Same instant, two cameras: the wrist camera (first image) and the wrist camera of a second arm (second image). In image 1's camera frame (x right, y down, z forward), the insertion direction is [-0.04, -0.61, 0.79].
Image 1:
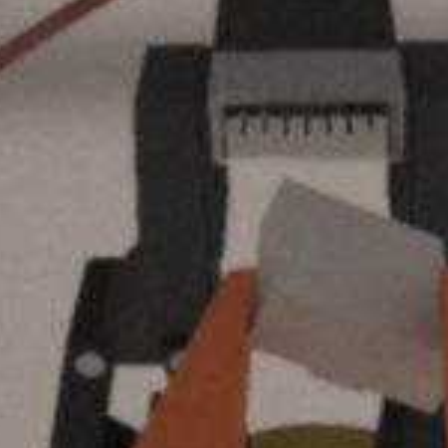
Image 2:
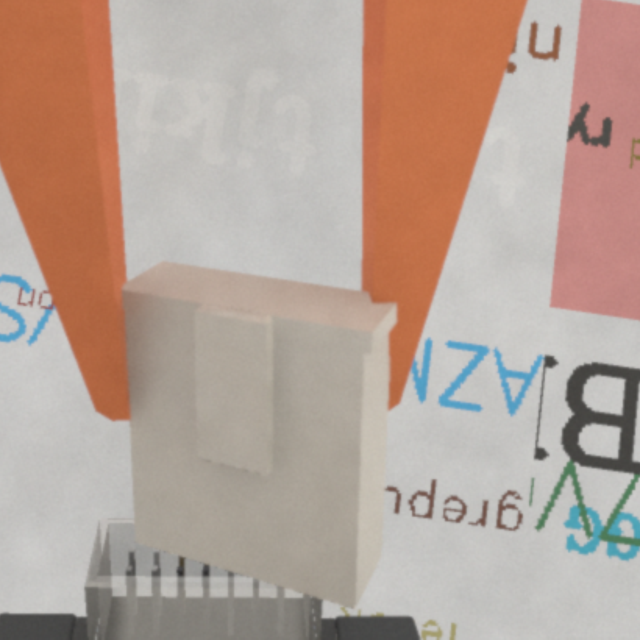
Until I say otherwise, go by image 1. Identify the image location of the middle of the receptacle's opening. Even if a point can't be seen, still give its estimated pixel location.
[307, 130]
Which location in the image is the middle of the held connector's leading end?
[350, 231]
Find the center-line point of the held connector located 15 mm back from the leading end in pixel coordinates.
[353, 291]
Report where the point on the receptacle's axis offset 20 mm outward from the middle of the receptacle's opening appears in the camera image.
[309, 213]
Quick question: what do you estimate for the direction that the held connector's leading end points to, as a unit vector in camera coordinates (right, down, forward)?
[-0.03, -0.54, 0.84]
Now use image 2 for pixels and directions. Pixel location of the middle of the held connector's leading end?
[256, 551]
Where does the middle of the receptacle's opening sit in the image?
[205, 549]
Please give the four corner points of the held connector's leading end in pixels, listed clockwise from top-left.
[175, 501], [381, 558], [355, 611], [135, 544]
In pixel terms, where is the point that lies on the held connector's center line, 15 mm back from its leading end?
[256, 420]
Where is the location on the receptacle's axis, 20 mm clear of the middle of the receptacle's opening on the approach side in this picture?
[205, 404]
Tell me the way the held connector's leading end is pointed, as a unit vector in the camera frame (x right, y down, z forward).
[0.01, 0.96, 0.27]
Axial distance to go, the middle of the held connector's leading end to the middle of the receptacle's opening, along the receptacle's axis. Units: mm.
9 mm
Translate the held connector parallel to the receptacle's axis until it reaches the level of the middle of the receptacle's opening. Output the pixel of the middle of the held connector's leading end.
[255, 621]
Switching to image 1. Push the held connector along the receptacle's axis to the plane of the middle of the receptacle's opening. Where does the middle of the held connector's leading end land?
[348, 193]
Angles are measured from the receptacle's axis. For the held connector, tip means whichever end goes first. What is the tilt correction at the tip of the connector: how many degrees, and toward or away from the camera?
5° toward the camera
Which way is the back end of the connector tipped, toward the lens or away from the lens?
Toward the lens
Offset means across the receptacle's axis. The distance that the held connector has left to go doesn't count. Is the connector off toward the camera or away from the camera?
away from the camera
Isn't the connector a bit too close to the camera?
No
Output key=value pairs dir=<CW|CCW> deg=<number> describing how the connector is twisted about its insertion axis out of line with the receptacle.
dir=CW deg=25
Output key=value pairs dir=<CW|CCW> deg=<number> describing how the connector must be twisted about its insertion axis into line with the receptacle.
dir=CCW deg=25
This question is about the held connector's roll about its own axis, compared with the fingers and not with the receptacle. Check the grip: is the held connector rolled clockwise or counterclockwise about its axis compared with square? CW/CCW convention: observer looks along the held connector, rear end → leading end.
Clockwise
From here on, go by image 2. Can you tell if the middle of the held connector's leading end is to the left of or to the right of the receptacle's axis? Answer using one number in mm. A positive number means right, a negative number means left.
6
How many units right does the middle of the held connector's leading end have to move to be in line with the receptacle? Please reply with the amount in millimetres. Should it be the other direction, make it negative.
-6
